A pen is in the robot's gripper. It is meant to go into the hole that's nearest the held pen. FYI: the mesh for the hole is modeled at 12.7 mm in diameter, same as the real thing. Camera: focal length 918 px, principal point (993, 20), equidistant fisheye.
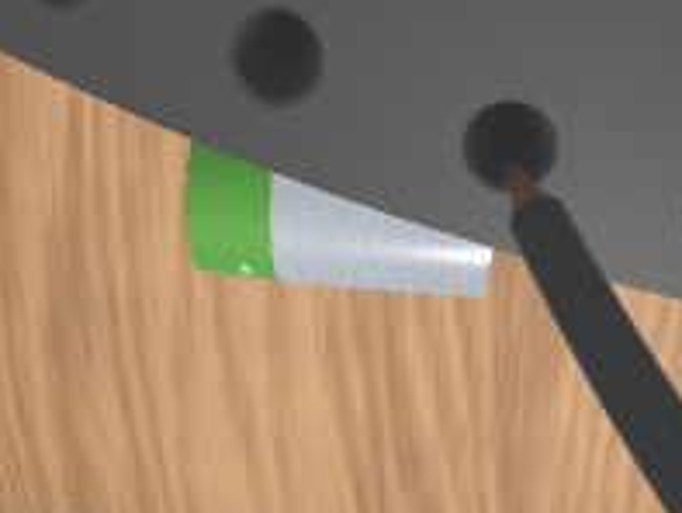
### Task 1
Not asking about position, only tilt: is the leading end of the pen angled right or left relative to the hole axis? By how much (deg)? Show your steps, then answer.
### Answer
Leading end at (509, 162)
30 mm back along its center line: (589, 314)
If it were straight, that would be at (525, 267)
The difference has a component of 55.1 px right
At about 8.16 px/mm, that's 55.1 / 8.16 = 6.8 mm
Its back end leans asin(6.8 / 30) = 13° that way, so its leading end points left
Final answer: left, 13°
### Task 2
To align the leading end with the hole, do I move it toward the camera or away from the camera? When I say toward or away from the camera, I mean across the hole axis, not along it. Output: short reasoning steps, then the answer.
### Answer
Leading end at (509, 162), hole at (509, 147)
Gap along the axis ≈ 0.3 mm
Pushed straight in, it lands at (509, 161)
Its miss has a component of 14.7 px away from the camera
Scale that way ≈ 6.5 px/mm
Offset = 14.7 / 6.5 = 2.3 mm
Final answer: toward
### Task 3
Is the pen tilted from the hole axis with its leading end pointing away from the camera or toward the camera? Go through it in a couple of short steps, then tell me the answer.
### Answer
Leading end at (509, 162)
30 mm back along its center line: (589, 314)
If it were straight, that would be at (525, 267)
The difference has a component of 66.2 px away from the camera
At about 7.22 px/mm, that's 66.2 / 7.22 = 9.2 mm
Its back end leans asin(9.2 / 30) = 18° that way, so its leading end points toward the camera
Final answer: toward
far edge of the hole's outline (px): (515, 187)
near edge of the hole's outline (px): (504, 105)
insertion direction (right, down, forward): [-0.52, -0.26, 0.81]
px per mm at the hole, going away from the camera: 6.5
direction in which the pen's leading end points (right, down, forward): [-0.65, -0.52, 0.55]
